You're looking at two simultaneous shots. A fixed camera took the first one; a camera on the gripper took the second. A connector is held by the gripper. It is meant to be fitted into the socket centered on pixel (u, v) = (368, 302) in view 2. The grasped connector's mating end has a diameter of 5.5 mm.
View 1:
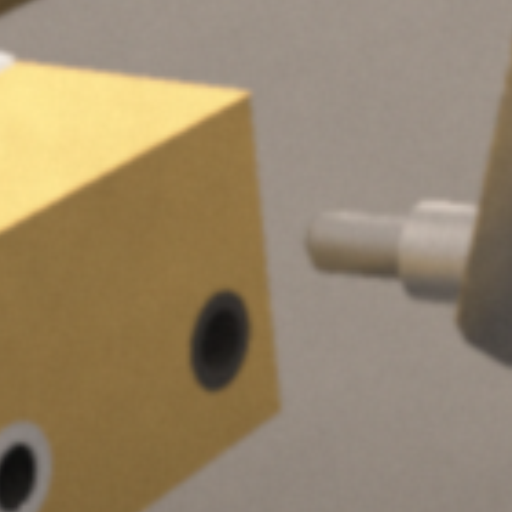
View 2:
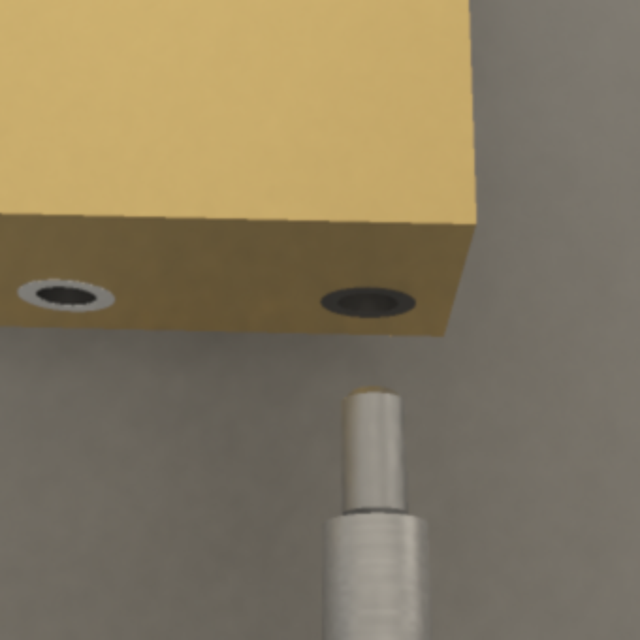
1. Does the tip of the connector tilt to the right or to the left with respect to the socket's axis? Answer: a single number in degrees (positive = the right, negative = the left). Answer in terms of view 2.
-1

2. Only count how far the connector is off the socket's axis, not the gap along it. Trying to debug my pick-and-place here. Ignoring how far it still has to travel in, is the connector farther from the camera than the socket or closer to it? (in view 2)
Closer

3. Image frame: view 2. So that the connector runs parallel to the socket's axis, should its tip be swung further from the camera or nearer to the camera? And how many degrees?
2 deg nearer

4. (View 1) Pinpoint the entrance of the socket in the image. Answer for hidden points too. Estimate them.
(220, 340)

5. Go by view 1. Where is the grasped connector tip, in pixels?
(317, 241)

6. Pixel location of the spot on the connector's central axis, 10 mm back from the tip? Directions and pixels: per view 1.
(413, 250)

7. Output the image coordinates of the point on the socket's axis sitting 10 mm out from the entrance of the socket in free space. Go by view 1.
(310, 357)

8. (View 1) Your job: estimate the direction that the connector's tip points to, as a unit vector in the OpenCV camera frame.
[-0.86, -0.05, 0.50]

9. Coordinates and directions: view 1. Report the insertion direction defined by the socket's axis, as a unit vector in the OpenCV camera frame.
[-0.86, -0.10, 0.51]

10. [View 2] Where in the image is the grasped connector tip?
(372, 392)

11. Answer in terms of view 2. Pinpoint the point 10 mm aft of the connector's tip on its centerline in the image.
(375, 512)

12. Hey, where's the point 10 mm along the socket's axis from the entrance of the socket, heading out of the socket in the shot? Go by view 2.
(367, 403)

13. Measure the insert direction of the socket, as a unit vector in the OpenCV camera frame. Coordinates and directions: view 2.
[0.02, -0.88, 0.48]

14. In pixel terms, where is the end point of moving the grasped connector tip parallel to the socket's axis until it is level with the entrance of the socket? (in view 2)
(373, 262)

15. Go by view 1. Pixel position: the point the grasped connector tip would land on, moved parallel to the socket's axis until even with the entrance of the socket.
(208, 224)

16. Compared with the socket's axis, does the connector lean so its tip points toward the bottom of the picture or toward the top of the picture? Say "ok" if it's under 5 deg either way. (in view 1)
ok

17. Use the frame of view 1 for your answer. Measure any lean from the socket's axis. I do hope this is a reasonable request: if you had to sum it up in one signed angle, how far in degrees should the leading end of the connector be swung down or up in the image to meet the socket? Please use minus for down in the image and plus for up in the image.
+3°
